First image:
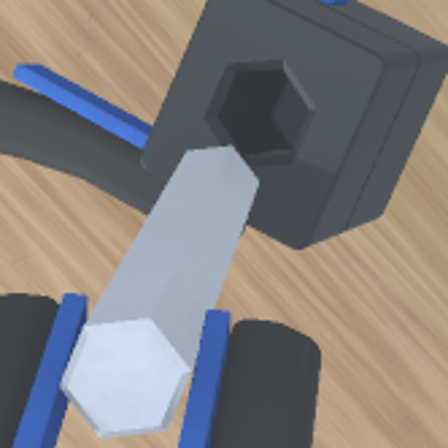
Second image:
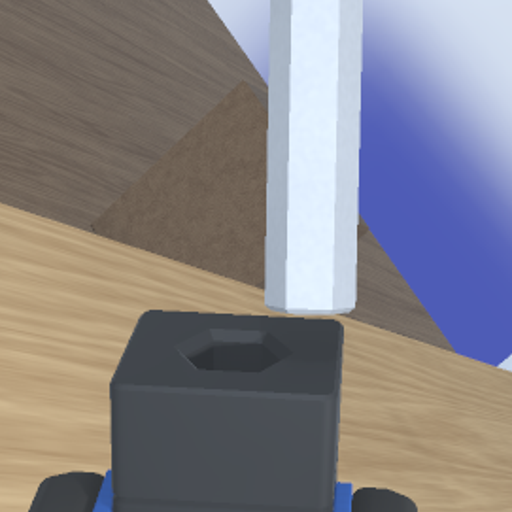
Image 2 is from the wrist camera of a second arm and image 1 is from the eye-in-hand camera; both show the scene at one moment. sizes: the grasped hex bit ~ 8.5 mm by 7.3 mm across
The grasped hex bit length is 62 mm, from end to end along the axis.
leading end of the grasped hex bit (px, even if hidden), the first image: [215, 186]
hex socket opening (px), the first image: [259, 113]
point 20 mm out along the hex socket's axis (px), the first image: [181, 129]
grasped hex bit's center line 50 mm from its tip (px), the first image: [148, 328]
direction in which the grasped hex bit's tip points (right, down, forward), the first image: [0.03, -0.14, 0.99]
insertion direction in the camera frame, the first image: [0.30, -0.05, 0.95]
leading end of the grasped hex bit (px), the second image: [310, 311]
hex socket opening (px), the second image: [233, 349]
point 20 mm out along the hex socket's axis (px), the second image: [236, 143]
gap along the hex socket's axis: 4 mm
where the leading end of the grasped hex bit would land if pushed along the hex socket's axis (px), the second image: [308, 353]
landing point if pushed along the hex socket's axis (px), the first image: [231, 181]

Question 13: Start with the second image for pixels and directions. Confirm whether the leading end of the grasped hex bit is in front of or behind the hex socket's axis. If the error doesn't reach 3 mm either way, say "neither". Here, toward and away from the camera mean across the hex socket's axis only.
neither

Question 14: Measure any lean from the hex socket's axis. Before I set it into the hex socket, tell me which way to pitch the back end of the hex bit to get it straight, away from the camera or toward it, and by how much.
Toward the camera by 16.4°

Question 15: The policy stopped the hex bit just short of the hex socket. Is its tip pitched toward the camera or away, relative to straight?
Its tip is pitched toward the camera.

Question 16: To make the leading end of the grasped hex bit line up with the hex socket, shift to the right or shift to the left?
left

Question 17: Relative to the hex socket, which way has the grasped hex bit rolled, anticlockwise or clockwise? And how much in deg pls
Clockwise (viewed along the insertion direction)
anticlockwise, 1.3°

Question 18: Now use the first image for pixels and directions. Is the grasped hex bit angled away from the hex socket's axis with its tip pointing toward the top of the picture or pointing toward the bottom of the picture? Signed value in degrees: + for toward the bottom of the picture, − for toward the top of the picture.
-8.9

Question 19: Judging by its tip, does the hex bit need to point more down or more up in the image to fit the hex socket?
down
